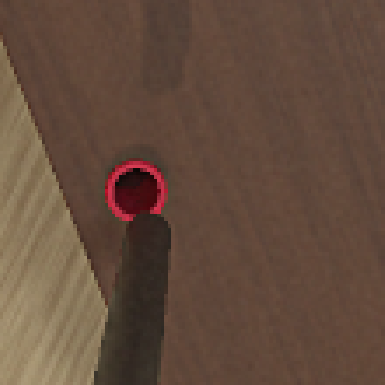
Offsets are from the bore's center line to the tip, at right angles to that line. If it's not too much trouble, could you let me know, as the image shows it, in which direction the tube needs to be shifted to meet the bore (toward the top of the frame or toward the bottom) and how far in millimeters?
Toward the top of the frame, 5 mm

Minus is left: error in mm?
1 mm

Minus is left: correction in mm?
-1 mm

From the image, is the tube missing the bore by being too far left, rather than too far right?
No

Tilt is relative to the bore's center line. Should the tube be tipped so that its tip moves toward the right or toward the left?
Its tip should move toward the left.

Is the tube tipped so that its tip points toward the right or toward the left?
Its tip points toward the right.
